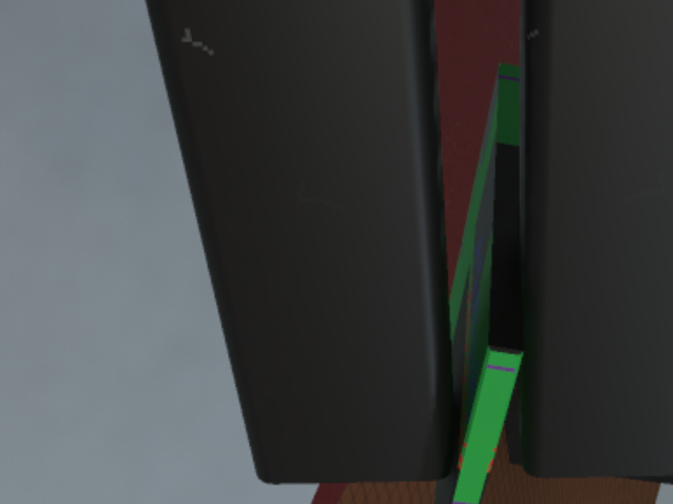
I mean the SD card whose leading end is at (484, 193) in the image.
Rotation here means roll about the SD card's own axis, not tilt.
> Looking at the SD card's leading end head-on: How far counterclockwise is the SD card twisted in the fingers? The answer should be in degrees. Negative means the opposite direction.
+11
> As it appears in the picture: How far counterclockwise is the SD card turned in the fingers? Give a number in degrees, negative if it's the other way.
-11
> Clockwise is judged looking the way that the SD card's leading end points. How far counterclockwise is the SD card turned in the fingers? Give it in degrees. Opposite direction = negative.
-11
